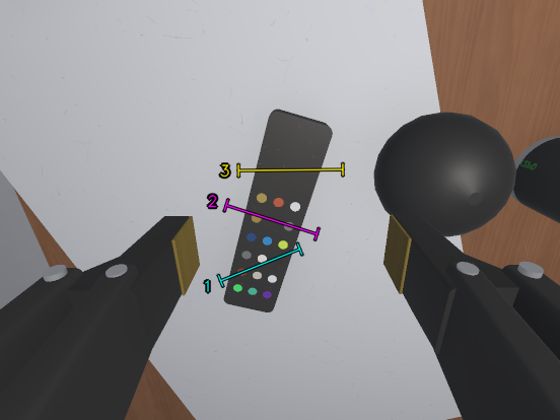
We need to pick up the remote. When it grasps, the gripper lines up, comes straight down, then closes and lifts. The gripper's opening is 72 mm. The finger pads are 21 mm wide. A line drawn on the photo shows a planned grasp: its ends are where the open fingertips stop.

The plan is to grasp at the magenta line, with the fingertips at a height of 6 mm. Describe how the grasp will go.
It's held firmly, and lifts cleanly.
